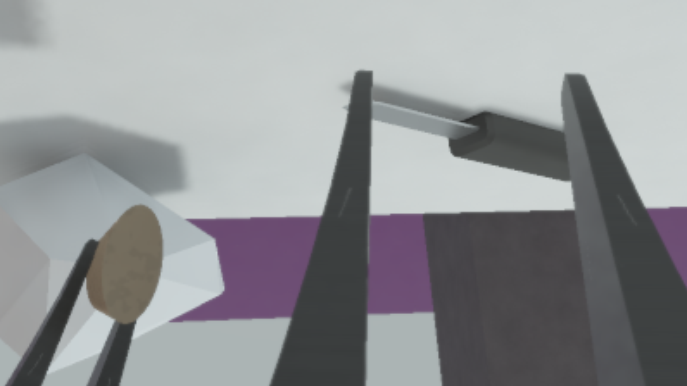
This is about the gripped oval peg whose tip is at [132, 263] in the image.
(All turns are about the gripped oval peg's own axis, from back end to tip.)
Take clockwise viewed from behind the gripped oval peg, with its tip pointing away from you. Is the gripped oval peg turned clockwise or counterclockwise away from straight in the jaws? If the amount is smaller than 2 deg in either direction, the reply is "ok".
Clockwise
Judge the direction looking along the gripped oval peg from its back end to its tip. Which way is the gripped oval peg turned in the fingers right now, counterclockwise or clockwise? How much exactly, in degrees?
Clockwise, 14 deg
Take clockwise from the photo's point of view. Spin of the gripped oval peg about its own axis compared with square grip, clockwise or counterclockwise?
Counterclockwise
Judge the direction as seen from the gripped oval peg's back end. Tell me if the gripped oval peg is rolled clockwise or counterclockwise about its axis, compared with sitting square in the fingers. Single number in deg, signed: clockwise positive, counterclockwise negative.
14
